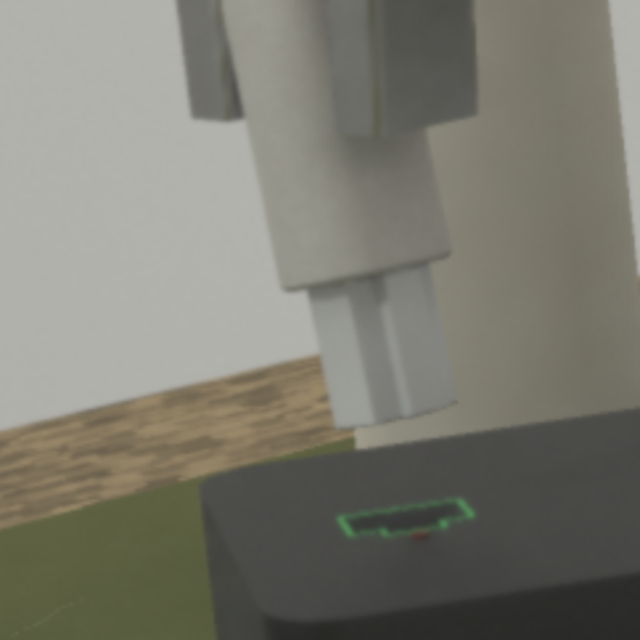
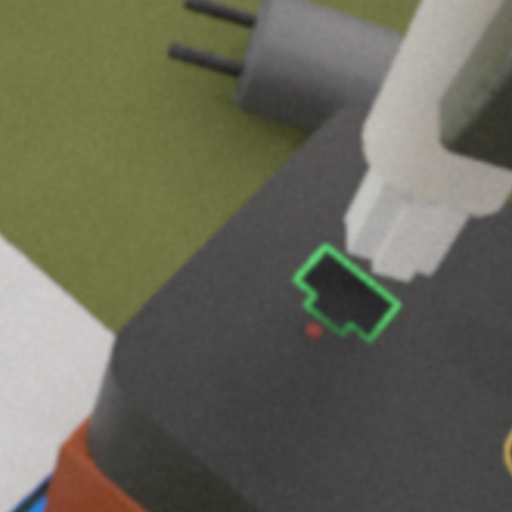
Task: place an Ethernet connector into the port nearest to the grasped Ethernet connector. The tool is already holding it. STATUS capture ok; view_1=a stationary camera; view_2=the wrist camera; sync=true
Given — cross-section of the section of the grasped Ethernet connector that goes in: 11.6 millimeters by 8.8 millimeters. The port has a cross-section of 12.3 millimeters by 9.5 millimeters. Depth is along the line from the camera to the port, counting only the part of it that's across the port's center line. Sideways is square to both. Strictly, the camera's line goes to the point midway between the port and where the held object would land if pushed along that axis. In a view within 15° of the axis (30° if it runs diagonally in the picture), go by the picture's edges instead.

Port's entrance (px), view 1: (405, 517)
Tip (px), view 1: (397, 416)
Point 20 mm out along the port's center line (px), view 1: (384, 326)
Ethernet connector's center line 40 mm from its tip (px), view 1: (318, 41)
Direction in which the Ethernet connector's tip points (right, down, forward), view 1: [0.21, 0.97, -0.10]
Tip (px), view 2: (388, 246)
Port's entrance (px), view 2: (347, 292)
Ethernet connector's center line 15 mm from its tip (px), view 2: (432, 166)
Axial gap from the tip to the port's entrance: 9.9 mm
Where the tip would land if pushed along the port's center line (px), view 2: (362, 283)
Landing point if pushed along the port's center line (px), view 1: (408, 510)
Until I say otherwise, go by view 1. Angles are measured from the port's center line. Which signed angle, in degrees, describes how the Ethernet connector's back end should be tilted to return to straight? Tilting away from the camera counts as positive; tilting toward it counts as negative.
-8°
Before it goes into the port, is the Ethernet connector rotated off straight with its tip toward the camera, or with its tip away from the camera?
It's rotated with its tip toward the camera.
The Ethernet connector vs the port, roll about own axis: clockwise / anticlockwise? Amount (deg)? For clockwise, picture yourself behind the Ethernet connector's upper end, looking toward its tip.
Anticlockwise, 31°
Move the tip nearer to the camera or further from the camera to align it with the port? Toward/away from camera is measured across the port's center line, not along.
Nearer
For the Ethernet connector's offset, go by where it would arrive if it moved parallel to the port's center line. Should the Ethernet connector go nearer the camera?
Yes
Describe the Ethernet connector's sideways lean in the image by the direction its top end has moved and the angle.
Left, 5°
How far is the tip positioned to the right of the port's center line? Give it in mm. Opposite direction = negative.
0.4
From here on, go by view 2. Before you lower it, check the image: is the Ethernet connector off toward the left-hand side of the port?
No
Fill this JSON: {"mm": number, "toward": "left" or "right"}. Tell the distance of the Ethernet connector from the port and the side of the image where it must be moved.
{"mm": 1.0, "toward": "left"}
